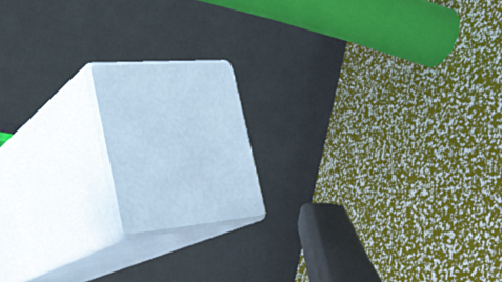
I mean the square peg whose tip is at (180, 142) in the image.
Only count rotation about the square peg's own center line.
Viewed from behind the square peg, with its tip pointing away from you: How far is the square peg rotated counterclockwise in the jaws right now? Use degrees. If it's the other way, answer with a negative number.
-29
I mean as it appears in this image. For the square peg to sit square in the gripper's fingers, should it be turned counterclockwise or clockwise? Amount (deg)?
clockwise, 29 degrees
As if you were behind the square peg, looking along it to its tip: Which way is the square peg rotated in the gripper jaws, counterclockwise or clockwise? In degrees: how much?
clockwise, 29 degrees
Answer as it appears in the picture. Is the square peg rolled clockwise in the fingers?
no
